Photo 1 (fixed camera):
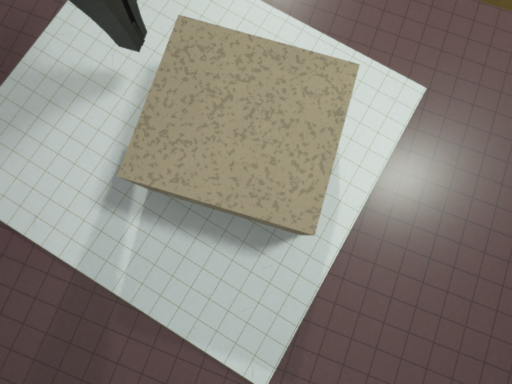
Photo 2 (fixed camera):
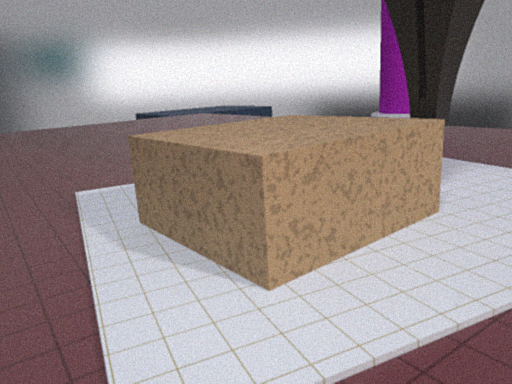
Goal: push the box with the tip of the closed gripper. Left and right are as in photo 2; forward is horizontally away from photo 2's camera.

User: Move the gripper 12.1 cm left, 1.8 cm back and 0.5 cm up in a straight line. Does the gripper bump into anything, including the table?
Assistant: Yes.
